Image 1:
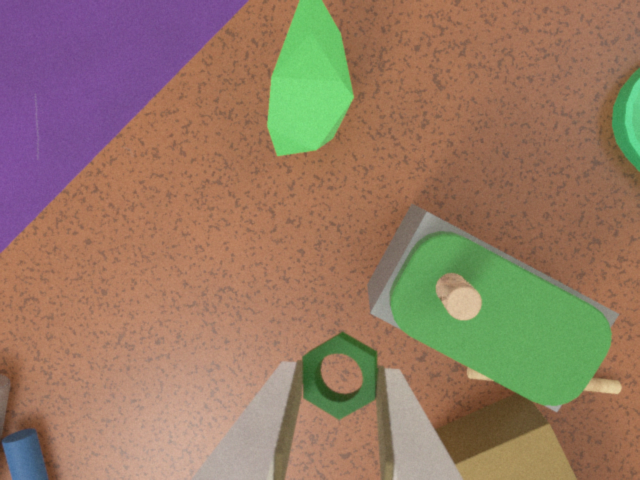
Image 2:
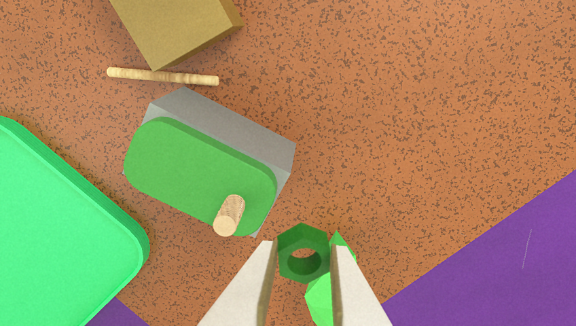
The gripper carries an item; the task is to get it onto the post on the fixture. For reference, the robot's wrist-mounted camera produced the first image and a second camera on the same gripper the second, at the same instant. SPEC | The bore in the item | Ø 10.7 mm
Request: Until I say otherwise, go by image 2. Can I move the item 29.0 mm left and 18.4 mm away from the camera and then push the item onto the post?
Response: No. Swing the item's back end 8.9° left and 5.9° towards the camera, pivoting on its leading end. Then make that move, and slide it straight on.
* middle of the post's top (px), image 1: [464, 303]
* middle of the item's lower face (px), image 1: [343, 370]
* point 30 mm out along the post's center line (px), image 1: [488, 333]
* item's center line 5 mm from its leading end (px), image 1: [340, 374]
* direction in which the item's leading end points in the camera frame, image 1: [0.18, 0.00, 0.98]
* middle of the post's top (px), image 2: [224, 226]
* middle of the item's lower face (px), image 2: [302, 244]
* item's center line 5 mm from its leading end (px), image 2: [303, 254]
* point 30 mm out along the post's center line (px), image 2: [205, 267]
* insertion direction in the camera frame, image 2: [0.07, -0.32, 0.94]
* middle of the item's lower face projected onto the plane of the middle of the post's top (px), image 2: [305, 206]
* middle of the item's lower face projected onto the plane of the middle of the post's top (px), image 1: [345, 335]
